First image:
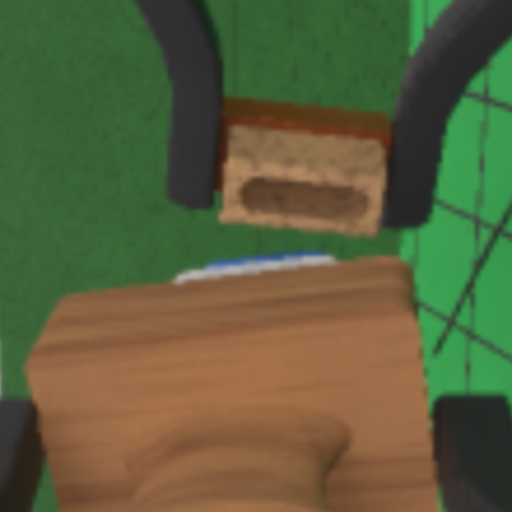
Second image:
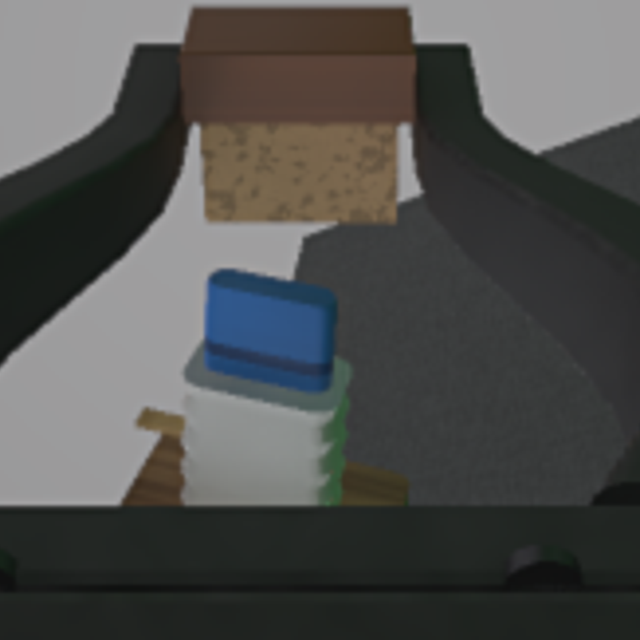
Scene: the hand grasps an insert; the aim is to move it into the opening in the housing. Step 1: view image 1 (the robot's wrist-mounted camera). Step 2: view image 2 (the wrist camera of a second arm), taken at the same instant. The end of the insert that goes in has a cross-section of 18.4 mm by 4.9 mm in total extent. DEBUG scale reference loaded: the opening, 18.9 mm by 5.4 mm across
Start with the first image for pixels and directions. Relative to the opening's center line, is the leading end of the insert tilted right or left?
right

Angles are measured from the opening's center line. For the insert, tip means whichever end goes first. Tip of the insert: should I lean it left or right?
Left.

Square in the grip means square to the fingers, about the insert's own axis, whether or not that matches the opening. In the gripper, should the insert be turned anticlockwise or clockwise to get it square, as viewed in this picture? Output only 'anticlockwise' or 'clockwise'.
clockwise

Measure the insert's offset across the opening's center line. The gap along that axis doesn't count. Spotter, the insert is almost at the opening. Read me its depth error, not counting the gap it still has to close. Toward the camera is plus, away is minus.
-3.8 mm

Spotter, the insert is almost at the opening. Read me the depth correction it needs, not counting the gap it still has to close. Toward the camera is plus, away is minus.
+3.8 mm

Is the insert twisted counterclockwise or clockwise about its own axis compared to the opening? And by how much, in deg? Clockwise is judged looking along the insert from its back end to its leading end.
counterclockwise, 15°

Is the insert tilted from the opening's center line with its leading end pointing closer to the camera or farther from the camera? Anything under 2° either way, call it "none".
farther
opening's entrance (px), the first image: (303, 199)
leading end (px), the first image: (268, 272)
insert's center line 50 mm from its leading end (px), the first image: (239, 435)
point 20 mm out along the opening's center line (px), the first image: (305, 257)
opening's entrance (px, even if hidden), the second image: (302, 203)
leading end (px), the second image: (271, 286)
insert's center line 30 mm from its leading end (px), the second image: (263, 463)
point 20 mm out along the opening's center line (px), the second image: (304, 329)
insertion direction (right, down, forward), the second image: [0.00, -0.88, -0.48]
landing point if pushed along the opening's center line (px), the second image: (268, 183)
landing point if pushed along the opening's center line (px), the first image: (269, 224)

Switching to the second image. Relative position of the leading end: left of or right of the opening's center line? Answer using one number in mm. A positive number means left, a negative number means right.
4.2

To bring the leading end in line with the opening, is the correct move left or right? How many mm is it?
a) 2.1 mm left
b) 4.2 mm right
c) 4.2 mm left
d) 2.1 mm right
b
